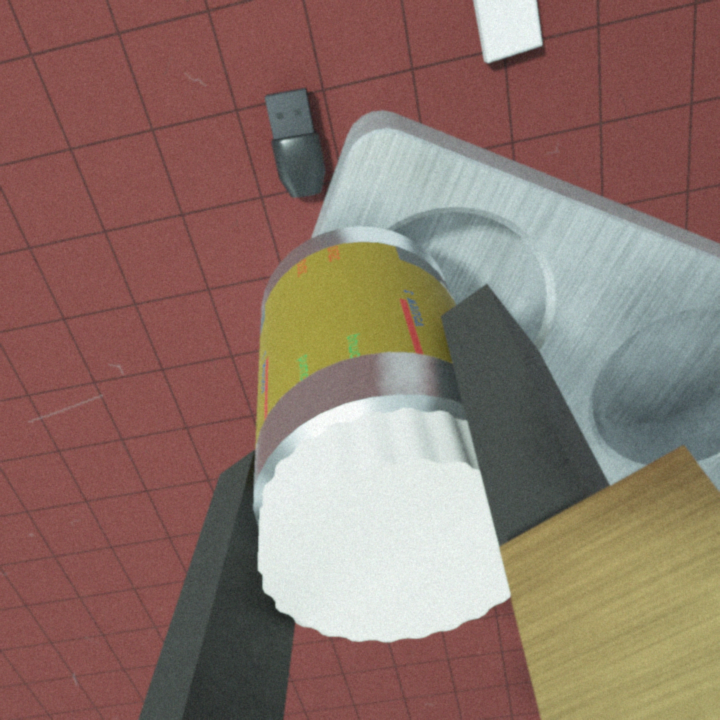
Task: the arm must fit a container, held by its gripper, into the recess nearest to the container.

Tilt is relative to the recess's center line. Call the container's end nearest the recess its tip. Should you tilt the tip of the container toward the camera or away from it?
away
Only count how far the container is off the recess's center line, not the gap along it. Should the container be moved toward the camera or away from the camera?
away from the camera
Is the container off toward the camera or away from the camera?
toward the camera
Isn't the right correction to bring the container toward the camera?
No
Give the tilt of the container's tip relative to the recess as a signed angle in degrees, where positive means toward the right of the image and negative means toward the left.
-4°
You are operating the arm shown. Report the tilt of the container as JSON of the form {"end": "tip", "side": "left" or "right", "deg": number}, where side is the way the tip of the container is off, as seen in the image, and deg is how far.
{"end": "tip", "side": "left", "deg": 4}
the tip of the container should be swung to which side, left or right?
right
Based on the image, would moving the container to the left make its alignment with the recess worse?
Yes
